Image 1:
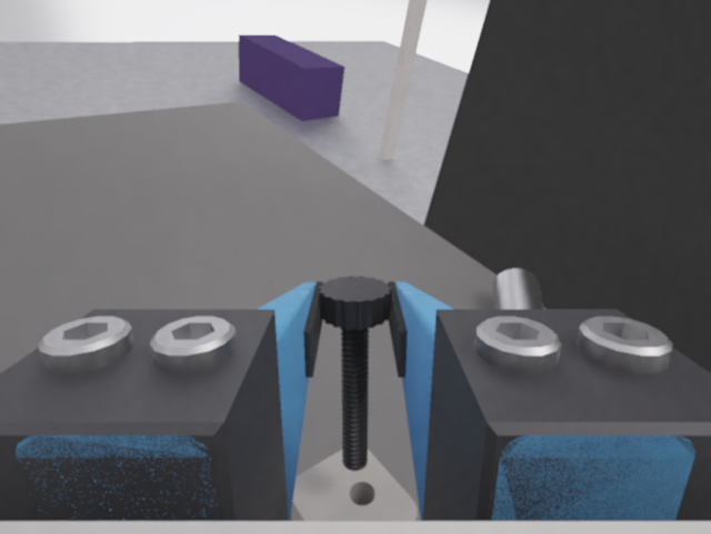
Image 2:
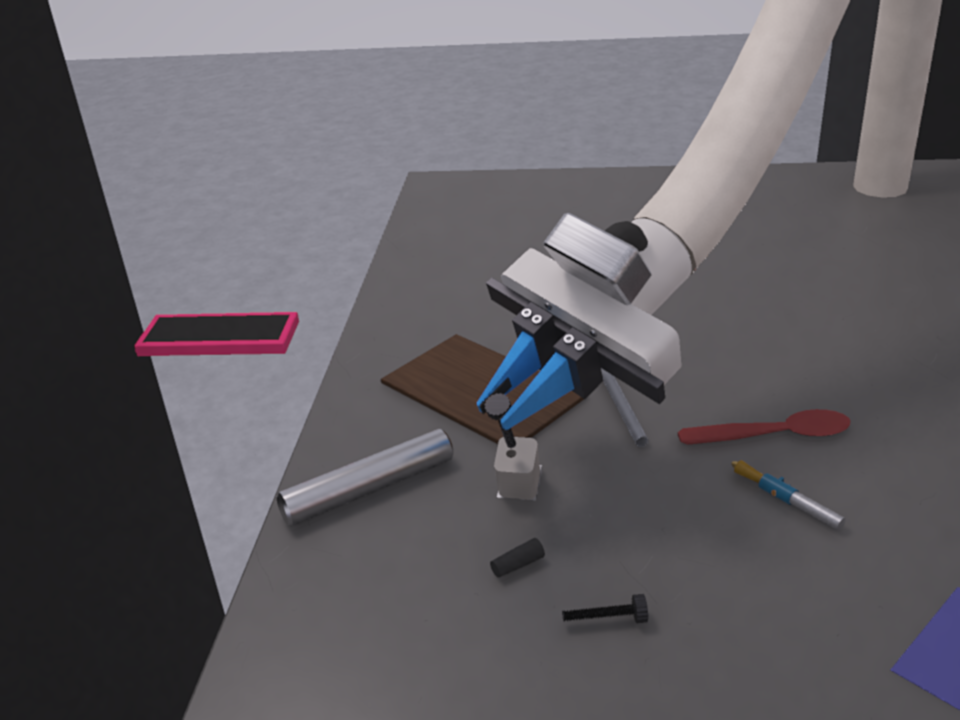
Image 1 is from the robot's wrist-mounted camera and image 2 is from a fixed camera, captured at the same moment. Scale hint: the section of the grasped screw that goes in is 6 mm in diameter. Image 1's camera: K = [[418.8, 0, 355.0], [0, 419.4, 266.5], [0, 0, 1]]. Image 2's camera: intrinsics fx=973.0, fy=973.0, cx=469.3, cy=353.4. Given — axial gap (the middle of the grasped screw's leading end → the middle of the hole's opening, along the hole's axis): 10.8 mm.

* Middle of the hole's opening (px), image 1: (362, 493)
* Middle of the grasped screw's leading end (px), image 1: (355, 462)
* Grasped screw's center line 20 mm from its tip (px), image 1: (355, 387)
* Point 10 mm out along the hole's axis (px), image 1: (362, 464)
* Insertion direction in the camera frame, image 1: [0.00, 0.90, 0.44]
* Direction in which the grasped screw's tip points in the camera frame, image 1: [0.00, 0.95, 0.31]
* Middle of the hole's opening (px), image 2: (511, 453)
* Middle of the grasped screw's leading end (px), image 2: (511, 444)
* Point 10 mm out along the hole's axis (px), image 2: (509, 443)
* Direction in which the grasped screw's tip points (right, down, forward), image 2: [0.22, 0.59, 0.78]
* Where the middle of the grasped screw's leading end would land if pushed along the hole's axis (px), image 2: (513, 455)
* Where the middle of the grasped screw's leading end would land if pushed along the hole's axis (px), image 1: (355, 492)

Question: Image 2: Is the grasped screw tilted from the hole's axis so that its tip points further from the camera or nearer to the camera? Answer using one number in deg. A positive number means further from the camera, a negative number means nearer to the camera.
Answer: 5

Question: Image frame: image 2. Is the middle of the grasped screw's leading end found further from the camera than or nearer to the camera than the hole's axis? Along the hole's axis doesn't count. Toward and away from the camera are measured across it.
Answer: Nearer

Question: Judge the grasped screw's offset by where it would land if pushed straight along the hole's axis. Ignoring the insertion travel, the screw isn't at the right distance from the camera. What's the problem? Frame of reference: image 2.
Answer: It's too close to the camera.

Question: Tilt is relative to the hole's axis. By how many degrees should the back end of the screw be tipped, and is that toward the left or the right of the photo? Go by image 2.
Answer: 6°, toward the right.

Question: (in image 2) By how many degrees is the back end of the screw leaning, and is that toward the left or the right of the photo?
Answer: 6°, toward the left.

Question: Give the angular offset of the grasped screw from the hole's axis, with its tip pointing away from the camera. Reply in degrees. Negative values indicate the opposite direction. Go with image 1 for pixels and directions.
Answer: -8
